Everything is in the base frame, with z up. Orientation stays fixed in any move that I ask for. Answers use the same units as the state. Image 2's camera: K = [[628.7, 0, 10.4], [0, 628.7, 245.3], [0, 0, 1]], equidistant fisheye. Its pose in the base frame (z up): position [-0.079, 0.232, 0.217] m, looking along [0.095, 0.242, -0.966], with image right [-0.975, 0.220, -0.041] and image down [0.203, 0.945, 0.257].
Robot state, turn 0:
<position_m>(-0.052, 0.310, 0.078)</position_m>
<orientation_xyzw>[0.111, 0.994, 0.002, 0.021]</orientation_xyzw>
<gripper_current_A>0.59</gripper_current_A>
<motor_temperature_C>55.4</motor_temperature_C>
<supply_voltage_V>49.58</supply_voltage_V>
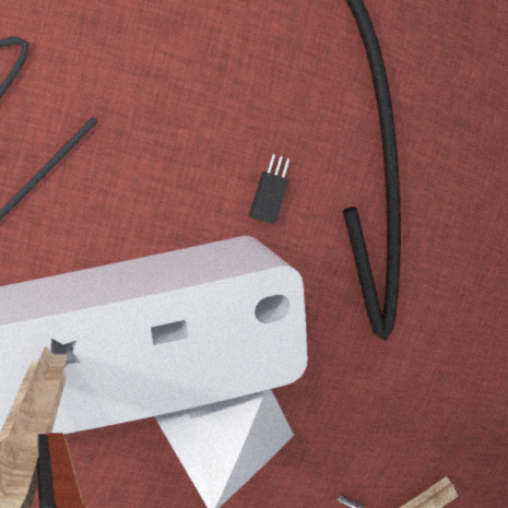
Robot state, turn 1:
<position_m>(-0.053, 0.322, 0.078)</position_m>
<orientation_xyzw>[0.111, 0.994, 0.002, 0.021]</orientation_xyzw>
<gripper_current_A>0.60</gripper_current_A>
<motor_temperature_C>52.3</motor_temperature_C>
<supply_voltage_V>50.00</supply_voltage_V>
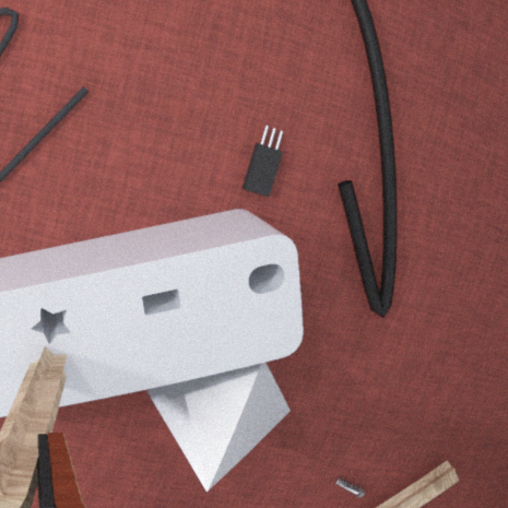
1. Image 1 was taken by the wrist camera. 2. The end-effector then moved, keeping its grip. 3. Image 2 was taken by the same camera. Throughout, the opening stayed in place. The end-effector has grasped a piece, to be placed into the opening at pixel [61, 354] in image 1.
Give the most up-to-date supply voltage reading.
50.00 V

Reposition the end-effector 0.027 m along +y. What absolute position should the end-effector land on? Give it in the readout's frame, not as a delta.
(-0.053, 0.349, 0.078)

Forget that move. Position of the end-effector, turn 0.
(-0.052, 0.310, 0.078)
